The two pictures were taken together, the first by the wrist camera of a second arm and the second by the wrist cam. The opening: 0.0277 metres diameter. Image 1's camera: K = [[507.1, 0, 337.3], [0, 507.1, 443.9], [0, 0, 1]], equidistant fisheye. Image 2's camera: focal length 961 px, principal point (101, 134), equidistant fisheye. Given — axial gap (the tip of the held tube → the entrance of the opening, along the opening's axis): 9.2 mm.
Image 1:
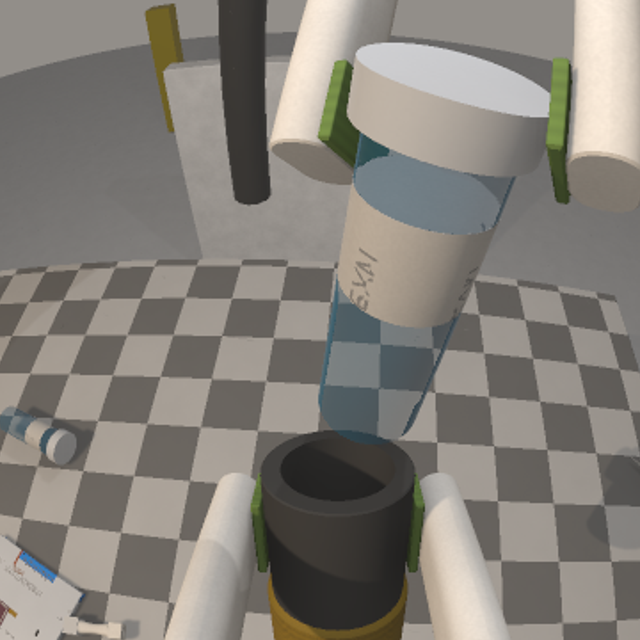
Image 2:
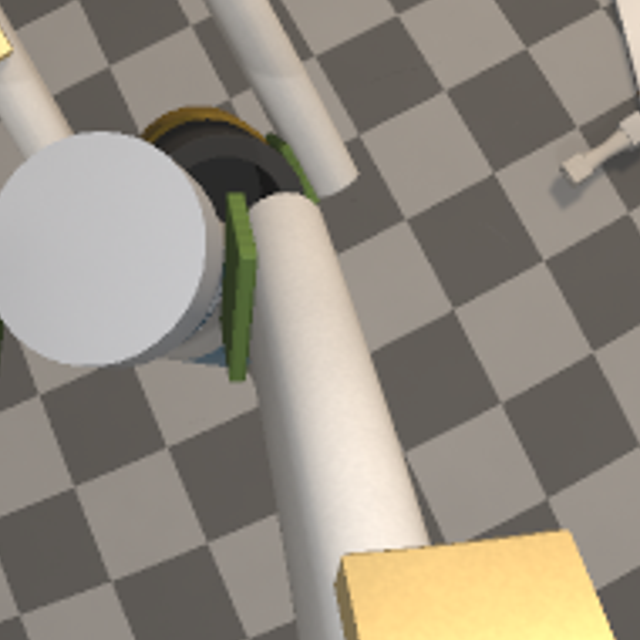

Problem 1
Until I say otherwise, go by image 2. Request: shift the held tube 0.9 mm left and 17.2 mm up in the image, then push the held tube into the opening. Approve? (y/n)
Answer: No. Tilt the held tube's rear end 19.7° right and 20.5° down in the image, pivoting on its tip. Then make that move, and guide it straight in.
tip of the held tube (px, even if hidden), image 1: (367, 403)
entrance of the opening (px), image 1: (337, 466)
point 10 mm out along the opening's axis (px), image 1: (337, 430)
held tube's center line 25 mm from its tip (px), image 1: (386, 338)
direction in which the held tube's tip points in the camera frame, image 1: [-0.12, 0.51, 0.85]
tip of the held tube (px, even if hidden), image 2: (232, 307)
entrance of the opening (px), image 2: (224, 219)
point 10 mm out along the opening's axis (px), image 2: (230, 228)
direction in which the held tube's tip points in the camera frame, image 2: [0.35, 0.26, 0.90]
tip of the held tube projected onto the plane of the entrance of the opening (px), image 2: (226, 295)
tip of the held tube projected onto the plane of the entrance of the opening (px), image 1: (366, 435)

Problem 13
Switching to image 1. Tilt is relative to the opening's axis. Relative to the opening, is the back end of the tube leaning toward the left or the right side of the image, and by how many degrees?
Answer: Toward the right side, 7.9 degrees

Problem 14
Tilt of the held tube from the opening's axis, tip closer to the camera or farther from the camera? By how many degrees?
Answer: 28.1° farther

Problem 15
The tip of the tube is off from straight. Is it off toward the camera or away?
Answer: away
